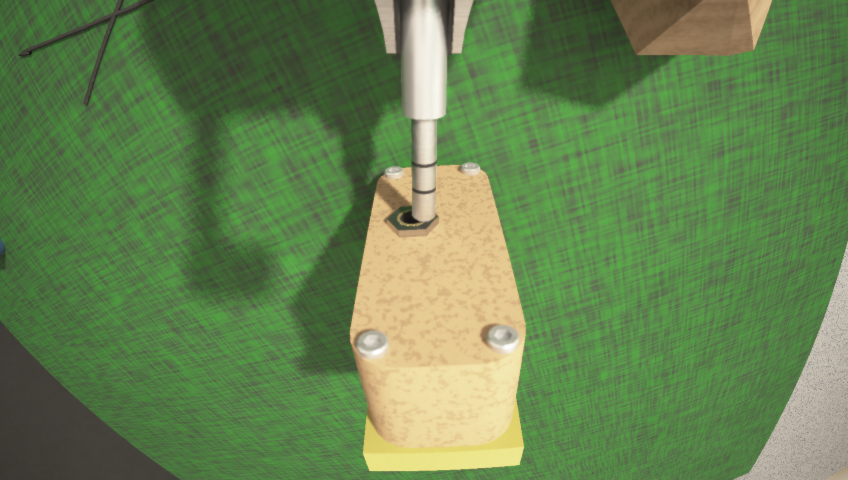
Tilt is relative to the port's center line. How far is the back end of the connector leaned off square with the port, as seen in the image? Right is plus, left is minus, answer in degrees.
3°
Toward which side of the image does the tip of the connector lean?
Left
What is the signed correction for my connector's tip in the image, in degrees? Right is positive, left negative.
3°
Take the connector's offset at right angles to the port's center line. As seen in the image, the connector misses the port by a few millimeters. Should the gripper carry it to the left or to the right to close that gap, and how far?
To the left, 3.1 mm
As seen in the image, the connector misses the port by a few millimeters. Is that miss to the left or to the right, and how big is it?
To the right, 3.1 mm
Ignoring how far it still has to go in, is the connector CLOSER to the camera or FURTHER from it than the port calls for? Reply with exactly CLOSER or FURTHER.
CLOSER
